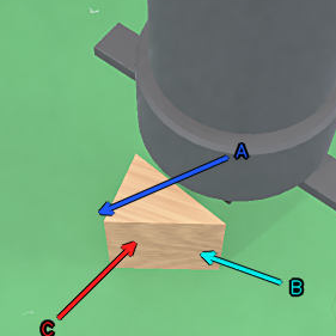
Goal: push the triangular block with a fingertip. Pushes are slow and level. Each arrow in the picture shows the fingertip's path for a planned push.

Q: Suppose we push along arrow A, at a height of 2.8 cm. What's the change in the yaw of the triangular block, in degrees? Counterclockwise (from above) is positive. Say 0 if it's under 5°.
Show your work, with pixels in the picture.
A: The push goes from [226, 157] to [101, 212].
In the picture, it goes mostly left.
The center of mass is at [155, 224]. Projected to the push's height, it's at [155, 217].
The push's line passes above the center of mass.
Pushing left, above the center of mass, turns it counterclockwise.
Answer: 40
